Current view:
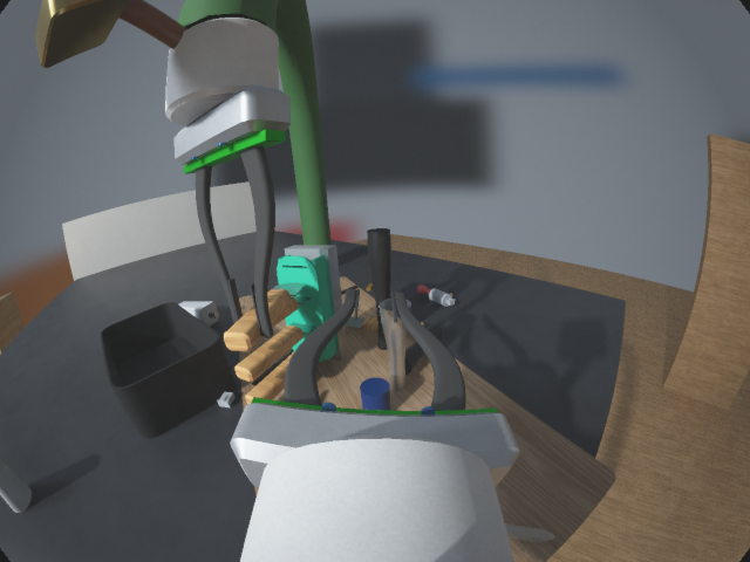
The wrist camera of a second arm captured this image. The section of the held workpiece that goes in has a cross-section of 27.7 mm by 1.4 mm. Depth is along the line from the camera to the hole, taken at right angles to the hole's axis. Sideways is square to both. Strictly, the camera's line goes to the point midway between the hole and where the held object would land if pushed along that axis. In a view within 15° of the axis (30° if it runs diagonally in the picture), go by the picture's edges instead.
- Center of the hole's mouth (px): (294, 266)
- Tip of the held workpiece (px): (292, 282)
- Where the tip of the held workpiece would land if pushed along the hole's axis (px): (296, 280)
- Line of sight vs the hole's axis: 40°
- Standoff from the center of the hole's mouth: 6.7 mm

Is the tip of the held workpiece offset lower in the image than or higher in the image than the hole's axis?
Lower

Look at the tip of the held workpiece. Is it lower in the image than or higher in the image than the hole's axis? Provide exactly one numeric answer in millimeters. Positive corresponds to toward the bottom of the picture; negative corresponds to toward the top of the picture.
+12.6
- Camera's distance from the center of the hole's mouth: 27.0 cm

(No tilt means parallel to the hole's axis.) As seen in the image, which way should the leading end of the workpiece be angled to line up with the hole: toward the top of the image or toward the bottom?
bottom

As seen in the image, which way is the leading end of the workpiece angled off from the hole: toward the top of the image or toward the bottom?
top
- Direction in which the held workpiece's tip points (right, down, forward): [0.05, -0.32, 0.95]
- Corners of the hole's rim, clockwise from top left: (282, 265), (306, 266), (306, 268), (282, 267)

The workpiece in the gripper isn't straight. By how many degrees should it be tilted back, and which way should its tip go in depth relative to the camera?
16°, tip toward the camera
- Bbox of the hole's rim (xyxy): [282, 265, 306, 268]
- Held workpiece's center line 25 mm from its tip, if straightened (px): (276, 292)
